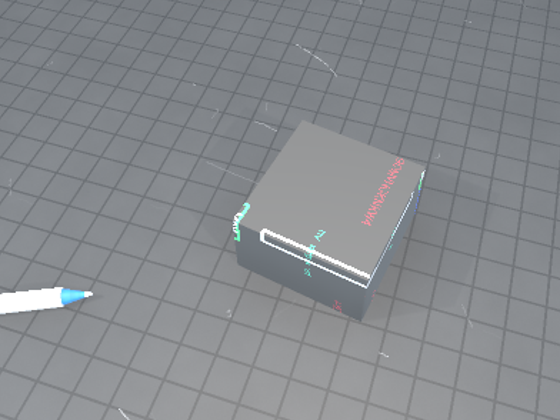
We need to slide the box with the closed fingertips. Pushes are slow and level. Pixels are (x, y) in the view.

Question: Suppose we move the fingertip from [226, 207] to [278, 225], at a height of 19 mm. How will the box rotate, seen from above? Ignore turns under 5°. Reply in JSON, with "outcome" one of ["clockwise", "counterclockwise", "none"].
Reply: {"outcome": "counterclockwise"}

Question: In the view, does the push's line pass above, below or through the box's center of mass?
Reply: Below it

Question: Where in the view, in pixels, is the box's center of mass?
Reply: [330, 216]
